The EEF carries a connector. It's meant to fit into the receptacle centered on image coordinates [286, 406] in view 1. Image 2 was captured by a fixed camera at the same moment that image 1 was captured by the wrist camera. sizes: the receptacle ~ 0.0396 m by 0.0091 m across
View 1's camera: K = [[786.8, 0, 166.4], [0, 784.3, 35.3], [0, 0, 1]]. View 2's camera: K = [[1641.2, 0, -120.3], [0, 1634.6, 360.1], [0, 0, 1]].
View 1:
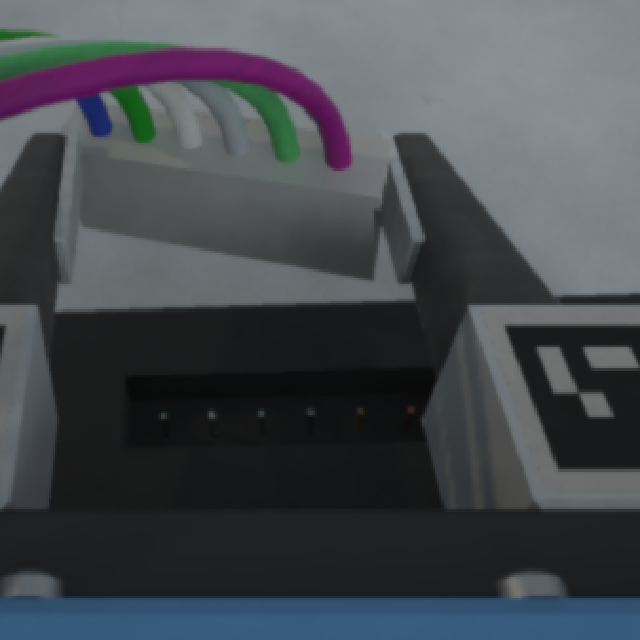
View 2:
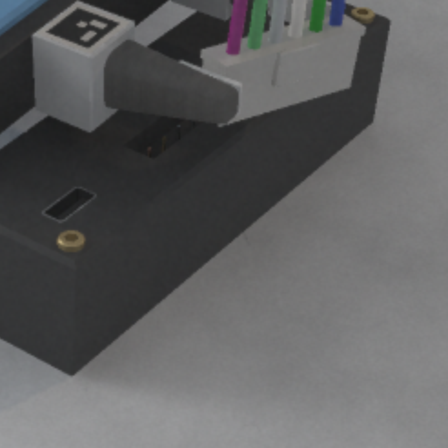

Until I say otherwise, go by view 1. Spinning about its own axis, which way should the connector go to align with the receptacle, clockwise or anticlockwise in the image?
It should go anticlockwise.
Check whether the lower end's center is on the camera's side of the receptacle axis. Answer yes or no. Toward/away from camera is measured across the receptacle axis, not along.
No
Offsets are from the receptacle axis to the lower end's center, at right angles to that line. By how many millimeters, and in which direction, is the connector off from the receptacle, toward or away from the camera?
19.0 mm away from the camera
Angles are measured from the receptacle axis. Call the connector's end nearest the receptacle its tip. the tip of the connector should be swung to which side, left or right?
left
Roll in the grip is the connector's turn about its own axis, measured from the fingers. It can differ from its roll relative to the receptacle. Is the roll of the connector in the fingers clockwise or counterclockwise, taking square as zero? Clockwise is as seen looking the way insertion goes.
Clockwise
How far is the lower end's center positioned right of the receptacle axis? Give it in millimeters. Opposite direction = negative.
-7.5
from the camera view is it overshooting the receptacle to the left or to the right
to the left
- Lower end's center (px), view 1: (227, 228)
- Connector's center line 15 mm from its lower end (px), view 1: (214, 149)
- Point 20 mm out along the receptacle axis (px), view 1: (291, 311)
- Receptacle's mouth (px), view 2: (186, 115)
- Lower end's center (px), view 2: (273, 99)
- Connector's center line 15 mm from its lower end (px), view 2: (284, 41)
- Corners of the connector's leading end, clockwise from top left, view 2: (195, 111), (325, 73), (349, 88), (218, 127)
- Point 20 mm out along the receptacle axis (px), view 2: (192, 43)
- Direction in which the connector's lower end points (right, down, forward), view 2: [-0.01, 0.78, 0.62]
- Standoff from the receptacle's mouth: 9.4 mm
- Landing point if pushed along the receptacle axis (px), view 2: (269, 133)
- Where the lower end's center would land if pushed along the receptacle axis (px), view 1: (228, 270)
